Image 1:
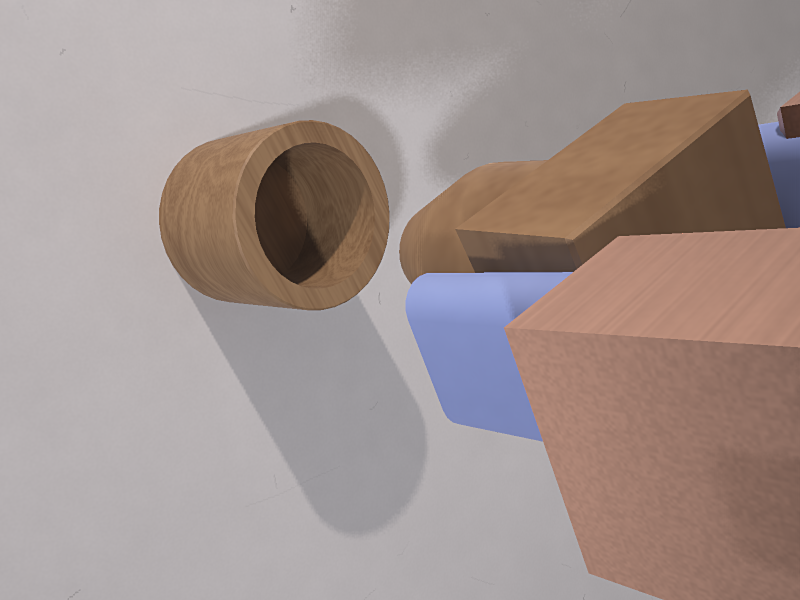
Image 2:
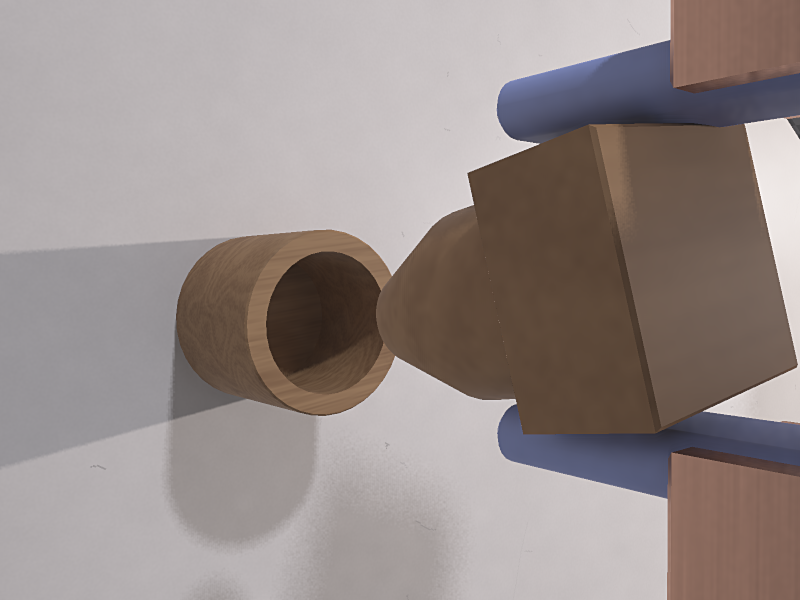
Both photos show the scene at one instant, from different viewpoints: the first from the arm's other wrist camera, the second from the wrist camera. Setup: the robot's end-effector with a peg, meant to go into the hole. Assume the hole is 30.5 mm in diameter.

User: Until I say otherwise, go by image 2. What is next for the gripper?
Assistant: Swing the peg's back end 9 degrees toward the bottom of the picture, pivoting on its leading end. Shift the peg 2.2 mm toward the bottom of the picture and 6.7 mm to the far side. Then push it straight in.
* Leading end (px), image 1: (436, 249)
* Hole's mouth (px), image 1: (318, 216)
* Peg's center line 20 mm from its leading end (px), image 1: (511, 258)
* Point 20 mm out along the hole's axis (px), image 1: (378, 212)
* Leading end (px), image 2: (412, 317)
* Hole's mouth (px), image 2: (329, 322)
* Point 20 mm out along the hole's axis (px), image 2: (386, 327)
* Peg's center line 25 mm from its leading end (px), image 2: (519, 296)
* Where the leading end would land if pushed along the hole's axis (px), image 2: (303, 310)
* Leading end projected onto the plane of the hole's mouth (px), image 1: (319, 249)
